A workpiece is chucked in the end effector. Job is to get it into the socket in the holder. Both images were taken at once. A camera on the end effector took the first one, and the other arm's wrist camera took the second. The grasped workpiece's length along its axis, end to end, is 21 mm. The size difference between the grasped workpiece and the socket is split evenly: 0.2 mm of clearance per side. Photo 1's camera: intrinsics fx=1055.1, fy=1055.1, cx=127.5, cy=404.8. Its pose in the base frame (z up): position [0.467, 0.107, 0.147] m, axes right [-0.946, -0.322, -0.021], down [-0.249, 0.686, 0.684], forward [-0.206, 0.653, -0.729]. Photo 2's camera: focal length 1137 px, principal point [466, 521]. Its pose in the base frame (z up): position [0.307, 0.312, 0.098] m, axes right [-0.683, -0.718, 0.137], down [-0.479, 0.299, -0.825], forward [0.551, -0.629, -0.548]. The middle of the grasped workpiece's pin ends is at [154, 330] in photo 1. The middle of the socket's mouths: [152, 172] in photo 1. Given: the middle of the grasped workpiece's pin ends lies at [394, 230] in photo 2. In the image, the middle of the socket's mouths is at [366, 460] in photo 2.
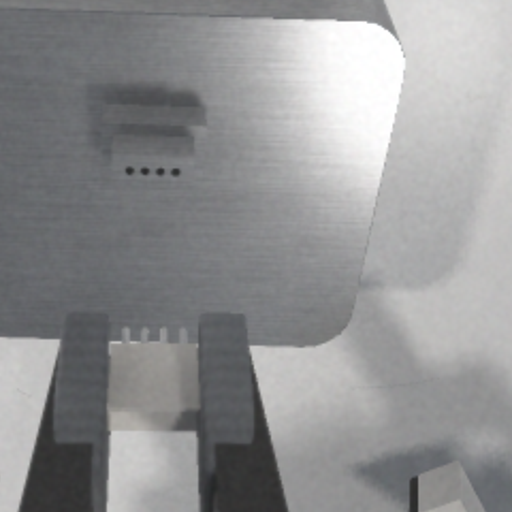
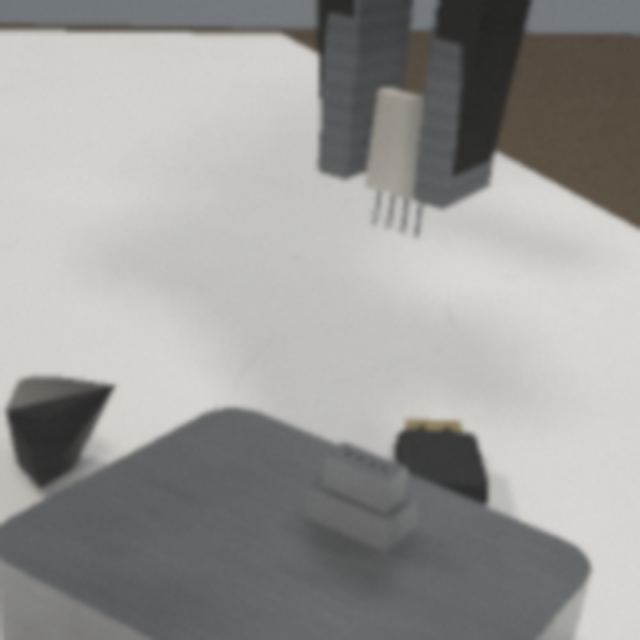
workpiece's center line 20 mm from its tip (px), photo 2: [415, 100]
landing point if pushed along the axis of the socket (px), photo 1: [155, 167]
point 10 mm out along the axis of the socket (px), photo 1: [152, 204]
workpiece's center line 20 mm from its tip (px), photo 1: [153, 418]
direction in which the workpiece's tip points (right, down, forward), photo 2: [-0.19, 0.87, 0.45]
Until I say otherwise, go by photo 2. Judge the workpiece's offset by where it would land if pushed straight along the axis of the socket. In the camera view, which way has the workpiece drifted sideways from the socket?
To the right
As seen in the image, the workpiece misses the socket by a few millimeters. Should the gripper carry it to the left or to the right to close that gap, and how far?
To the left, 0.7 mm
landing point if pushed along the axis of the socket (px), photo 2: [370, 459]
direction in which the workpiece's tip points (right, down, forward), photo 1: [0.03, -0.59, 0.81]
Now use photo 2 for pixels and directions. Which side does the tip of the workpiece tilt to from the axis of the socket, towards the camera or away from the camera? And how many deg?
towards, 6°
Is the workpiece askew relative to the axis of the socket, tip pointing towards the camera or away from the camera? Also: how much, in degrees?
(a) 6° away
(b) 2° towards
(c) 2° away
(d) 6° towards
d
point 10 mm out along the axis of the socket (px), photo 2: [371, 411]
